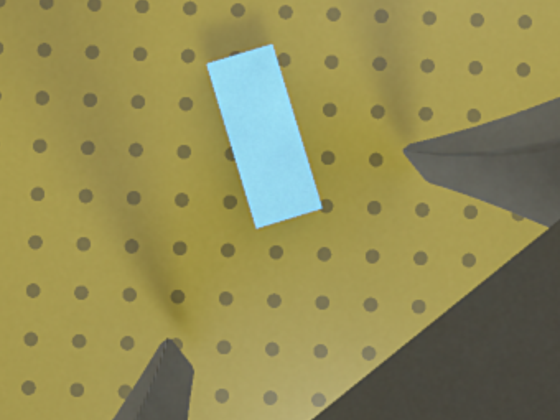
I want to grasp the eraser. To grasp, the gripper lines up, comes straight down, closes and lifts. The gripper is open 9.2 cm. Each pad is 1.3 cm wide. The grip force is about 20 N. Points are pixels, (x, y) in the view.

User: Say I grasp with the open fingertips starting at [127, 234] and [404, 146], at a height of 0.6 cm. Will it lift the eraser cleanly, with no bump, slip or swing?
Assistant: Yes
